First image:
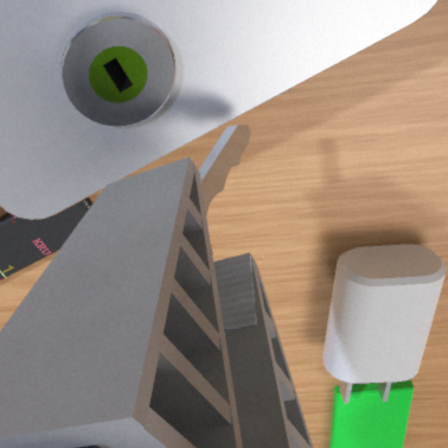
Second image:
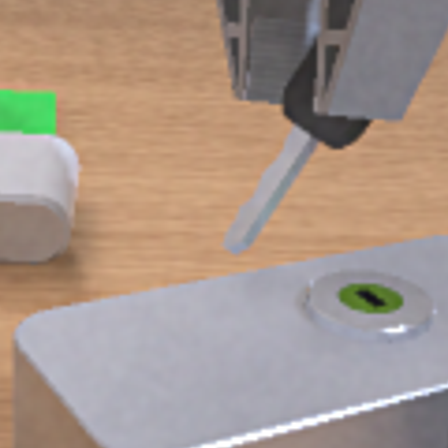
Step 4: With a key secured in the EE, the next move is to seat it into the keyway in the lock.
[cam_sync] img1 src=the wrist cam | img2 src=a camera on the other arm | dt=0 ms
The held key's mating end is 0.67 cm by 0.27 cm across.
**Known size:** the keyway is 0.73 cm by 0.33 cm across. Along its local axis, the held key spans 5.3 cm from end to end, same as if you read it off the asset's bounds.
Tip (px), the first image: (244, 129)
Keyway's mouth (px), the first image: (118, 75)
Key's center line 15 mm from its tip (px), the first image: (215, 174)
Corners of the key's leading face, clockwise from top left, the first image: (237, 126), (247, 124), (251, 132), (240, 133)
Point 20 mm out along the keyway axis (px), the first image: (118, 116)
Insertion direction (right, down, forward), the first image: [0.04, -0.63, 0.78]
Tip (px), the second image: (228, 250)
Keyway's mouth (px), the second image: (370, 298)
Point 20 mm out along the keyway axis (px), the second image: (383, 203)
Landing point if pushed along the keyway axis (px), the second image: (228, 260)
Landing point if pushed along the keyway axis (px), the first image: (242, 124)
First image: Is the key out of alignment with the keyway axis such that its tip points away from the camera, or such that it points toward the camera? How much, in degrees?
Toward, 11°
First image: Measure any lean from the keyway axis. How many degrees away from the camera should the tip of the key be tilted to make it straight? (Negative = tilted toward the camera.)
11°
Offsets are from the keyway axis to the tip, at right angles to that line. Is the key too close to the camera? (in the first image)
No.
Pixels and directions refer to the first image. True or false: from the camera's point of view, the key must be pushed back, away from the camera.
False
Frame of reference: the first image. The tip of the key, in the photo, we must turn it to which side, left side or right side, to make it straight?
left
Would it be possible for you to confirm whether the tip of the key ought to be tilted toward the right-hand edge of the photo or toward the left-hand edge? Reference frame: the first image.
It ought to be tilted toward the left-hand edge.
